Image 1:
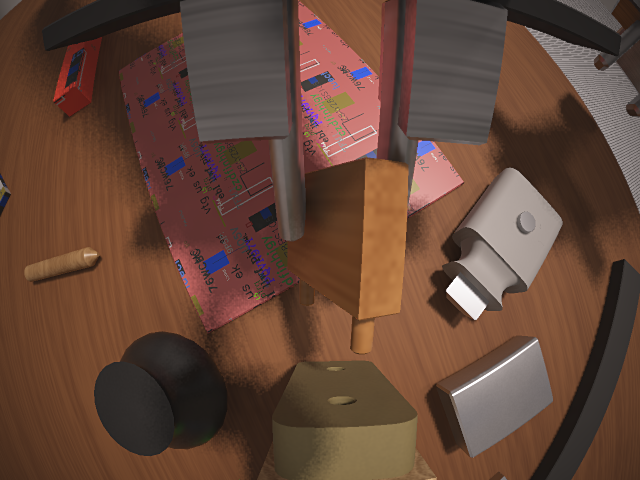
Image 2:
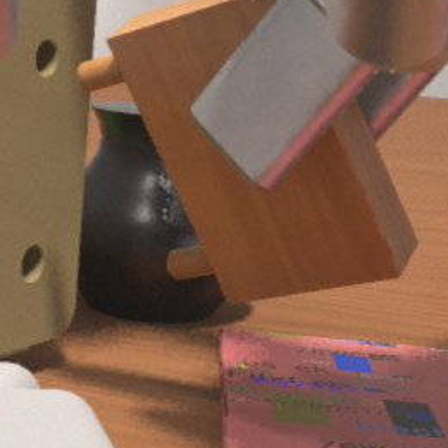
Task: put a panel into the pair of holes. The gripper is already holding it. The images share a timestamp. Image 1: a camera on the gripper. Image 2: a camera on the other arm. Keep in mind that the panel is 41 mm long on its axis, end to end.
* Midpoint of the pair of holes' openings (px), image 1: [338, 381]
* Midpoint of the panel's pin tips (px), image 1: [328, 323]
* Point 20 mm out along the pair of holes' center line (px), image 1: [338, 311]
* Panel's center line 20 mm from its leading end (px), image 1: [331, 252]
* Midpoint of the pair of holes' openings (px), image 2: [39, 161]
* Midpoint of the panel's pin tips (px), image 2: [129, 173]
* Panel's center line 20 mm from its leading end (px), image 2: [230, 148]
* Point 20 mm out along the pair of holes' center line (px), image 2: [138, 177]
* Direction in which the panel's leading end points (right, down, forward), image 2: [-0.77, 0.25, 0.59]
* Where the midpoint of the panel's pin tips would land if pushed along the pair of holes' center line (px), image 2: [48, 159]
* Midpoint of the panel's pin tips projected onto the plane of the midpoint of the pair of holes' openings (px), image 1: [329, 381]
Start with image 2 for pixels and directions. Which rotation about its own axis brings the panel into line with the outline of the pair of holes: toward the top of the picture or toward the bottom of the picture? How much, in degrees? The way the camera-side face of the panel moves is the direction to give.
23.3° up
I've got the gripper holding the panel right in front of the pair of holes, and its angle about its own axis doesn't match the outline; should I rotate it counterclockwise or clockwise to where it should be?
Rotate it 23.3° clockwise.
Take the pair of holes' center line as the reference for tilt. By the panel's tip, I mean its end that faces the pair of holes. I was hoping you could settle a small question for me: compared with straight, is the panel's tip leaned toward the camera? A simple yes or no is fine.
No
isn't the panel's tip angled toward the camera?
no
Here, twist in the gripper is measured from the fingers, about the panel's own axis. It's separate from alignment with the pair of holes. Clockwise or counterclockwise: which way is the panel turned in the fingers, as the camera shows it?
counterclockwise
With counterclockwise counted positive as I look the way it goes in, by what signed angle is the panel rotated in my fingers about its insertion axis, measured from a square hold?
23.0°
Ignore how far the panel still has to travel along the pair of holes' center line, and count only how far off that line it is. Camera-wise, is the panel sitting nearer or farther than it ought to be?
farther
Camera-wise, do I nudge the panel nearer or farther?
nearer
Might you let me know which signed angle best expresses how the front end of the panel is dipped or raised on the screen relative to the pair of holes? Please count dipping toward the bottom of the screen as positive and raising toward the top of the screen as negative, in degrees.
+18.4°
